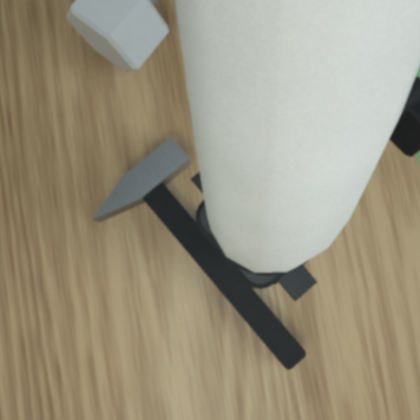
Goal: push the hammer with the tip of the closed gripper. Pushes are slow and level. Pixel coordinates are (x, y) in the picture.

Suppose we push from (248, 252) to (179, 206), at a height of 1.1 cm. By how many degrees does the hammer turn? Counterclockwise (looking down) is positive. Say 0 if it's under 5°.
-19
